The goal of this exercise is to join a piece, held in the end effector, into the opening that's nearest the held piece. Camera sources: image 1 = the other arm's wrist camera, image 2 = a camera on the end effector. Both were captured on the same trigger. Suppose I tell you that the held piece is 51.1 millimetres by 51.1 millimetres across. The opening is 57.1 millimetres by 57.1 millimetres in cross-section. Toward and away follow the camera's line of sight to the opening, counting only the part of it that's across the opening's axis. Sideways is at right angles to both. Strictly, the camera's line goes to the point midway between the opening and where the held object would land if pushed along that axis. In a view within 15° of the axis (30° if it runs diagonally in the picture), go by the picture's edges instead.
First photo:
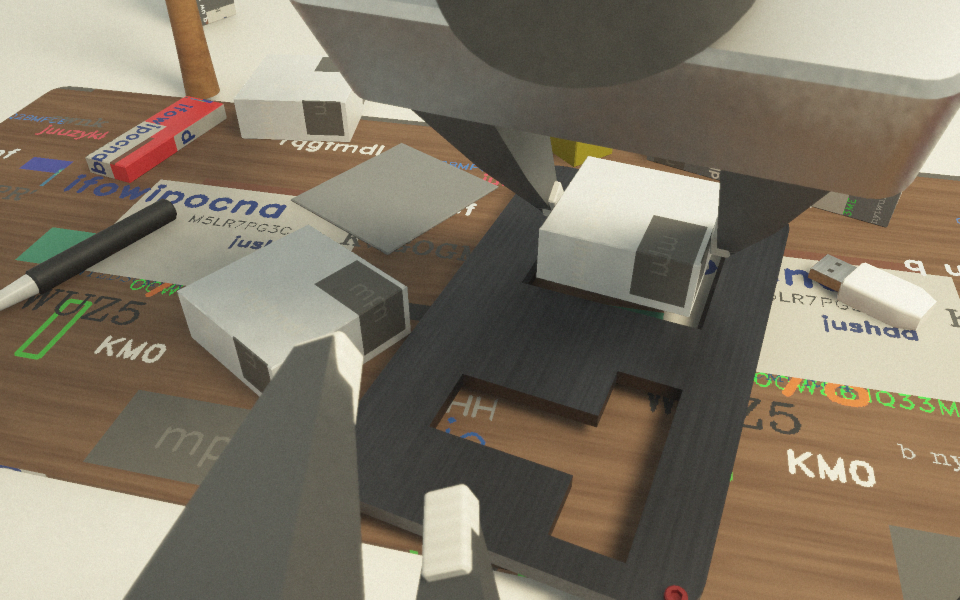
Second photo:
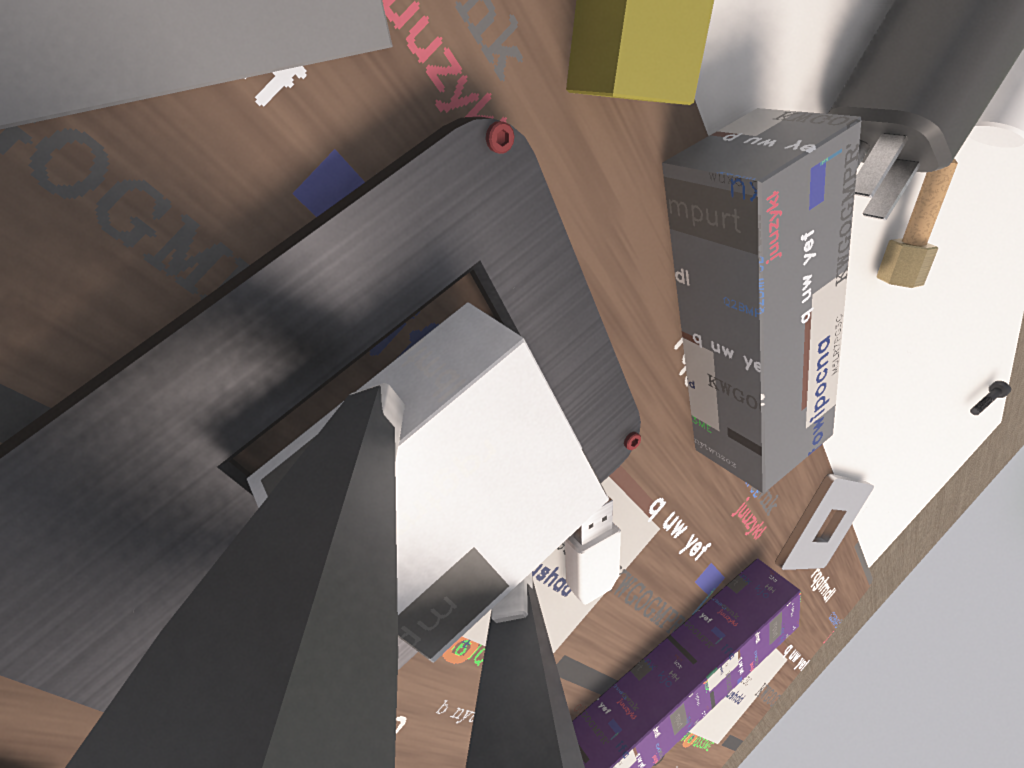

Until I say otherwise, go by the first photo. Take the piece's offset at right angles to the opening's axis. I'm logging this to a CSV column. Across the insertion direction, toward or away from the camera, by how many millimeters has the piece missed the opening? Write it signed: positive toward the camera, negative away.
2.3
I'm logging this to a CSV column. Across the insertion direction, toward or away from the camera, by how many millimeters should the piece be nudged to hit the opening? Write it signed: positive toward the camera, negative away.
-2.3
